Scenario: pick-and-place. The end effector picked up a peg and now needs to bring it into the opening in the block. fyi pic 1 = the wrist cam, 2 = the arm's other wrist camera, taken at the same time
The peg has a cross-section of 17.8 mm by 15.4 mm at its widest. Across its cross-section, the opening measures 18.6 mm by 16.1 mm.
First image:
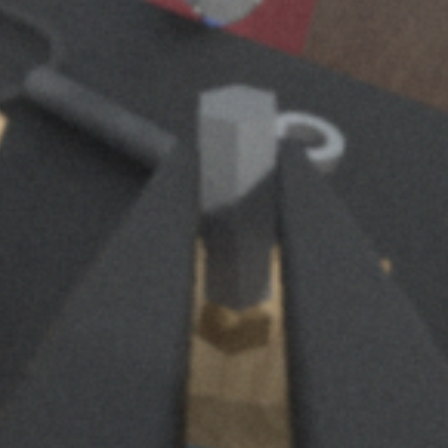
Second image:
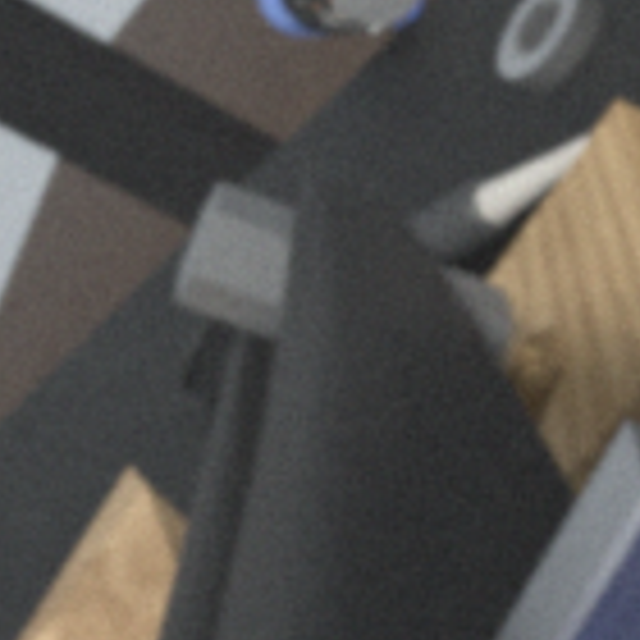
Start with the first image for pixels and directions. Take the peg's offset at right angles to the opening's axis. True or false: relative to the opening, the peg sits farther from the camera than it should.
True

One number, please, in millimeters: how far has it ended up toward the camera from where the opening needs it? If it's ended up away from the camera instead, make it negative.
-5.3 mm
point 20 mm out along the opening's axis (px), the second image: (404, 339)
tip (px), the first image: (237, 286)

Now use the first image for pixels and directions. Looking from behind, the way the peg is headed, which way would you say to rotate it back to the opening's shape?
Clockwise.

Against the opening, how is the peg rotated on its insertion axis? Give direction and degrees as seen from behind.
Anticlockwise 8°
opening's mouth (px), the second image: (527, 387)
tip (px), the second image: (486, 347)
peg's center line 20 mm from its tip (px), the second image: (360, 301)
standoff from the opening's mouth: 6.0 mm
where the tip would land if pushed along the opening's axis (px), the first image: (236, 307)
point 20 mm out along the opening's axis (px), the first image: (239, 251)
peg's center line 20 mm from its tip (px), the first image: (237, 208)
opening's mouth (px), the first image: (233, 324)
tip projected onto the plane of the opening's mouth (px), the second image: (521, 361)
